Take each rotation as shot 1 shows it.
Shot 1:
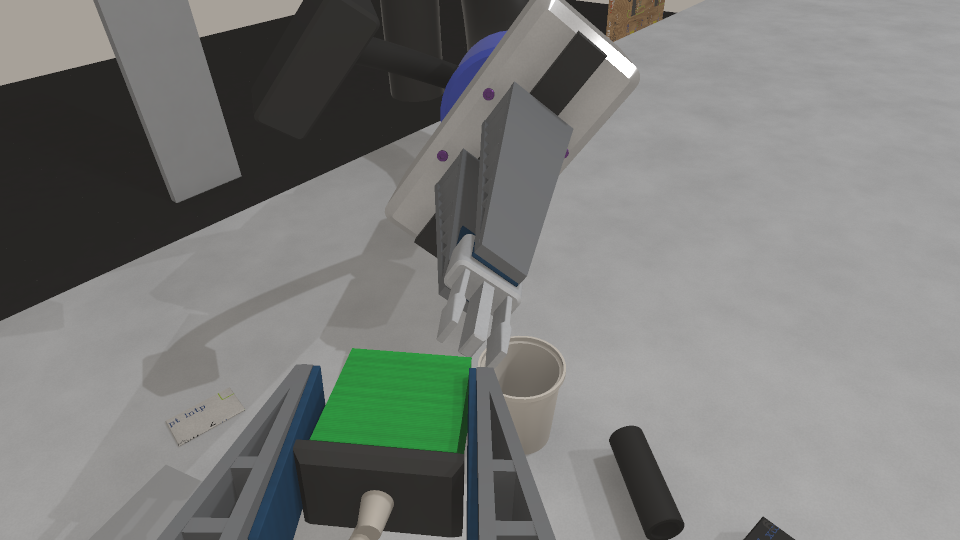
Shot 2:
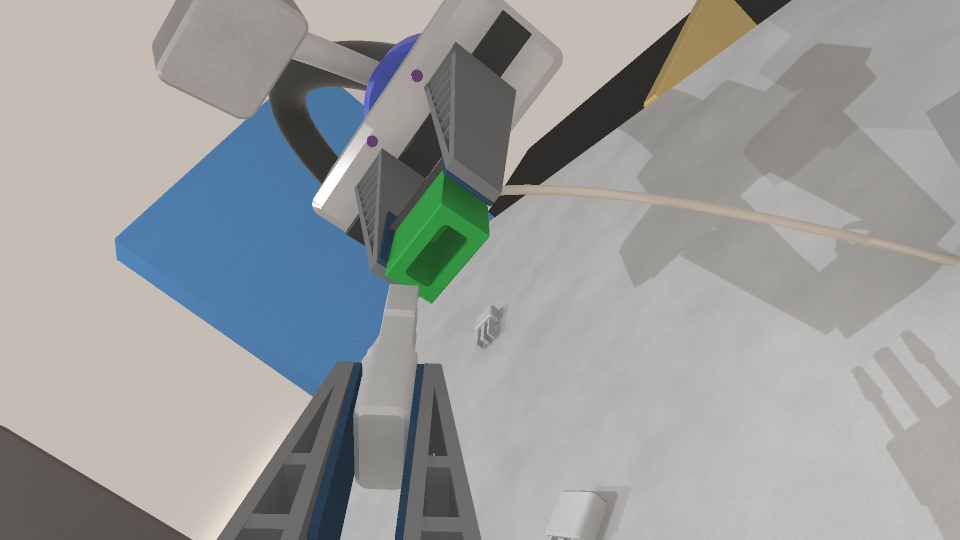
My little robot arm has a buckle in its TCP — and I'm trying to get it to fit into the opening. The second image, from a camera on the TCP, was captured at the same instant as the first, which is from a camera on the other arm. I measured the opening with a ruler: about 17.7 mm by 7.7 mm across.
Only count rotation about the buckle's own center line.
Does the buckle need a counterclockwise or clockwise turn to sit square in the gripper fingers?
Clockwise
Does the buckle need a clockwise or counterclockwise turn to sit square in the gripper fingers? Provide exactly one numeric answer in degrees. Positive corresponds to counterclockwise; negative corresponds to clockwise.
-2.8
